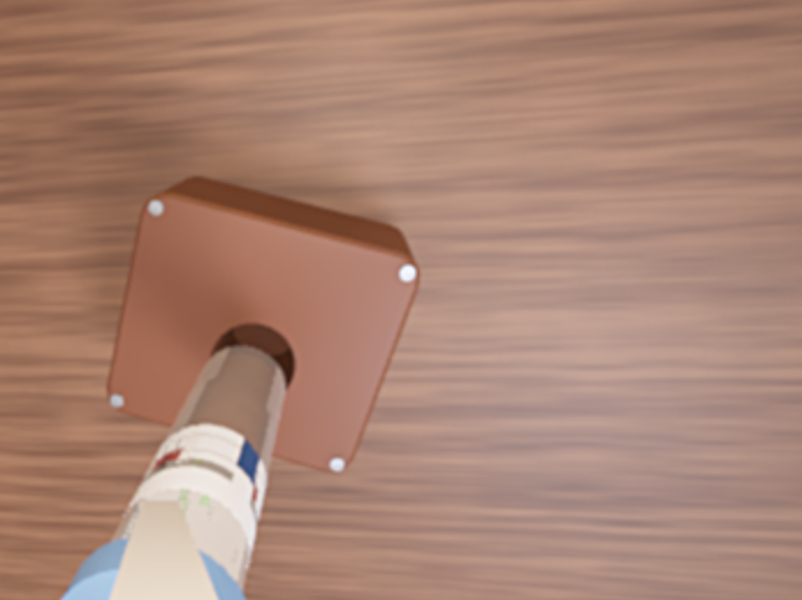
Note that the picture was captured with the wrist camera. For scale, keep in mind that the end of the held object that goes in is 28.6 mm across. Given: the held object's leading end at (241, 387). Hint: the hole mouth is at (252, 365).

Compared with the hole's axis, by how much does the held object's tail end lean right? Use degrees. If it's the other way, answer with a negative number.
0
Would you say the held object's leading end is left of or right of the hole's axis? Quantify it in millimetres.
0.8 mm left
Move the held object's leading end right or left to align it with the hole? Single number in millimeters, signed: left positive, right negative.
-0.8
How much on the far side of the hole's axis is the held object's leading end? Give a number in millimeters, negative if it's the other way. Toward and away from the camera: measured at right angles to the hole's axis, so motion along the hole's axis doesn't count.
-2.2
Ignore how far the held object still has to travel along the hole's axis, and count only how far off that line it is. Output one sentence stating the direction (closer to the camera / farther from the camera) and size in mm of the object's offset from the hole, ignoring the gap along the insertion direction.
The object is 2.2 mm closer to the camera.
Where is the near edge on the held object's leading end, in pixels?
(254, 351)
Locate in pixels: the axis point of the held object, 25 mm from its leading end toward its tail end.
(231, 414)
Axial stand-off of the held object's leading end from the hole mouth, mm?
Unclear at this size: roughly 21 to 51 mm. A closer look would help.
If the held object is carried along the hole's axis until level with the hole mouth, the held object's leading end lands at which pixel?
(251, 358)
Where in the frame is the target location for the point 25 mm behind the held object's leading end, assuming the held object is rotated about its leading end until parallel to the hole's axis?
(232, 414)
